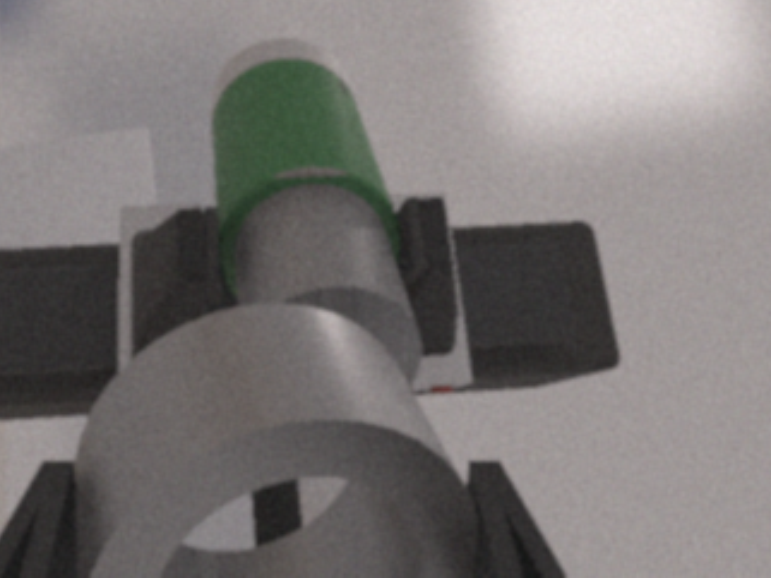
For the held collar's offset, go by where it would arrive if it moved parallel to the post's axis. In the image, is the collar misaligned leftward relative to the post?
Yes
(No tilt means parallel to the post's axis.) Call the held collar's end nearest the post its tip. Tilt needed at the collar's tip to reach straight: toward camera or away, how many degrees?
Toward, 3.5°
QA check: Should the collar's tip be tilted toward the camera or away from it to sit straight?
The tip should be tilted 3.5° toward the camera.
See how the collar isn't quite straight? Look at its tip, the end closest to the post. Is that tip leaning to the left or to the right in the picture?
Left
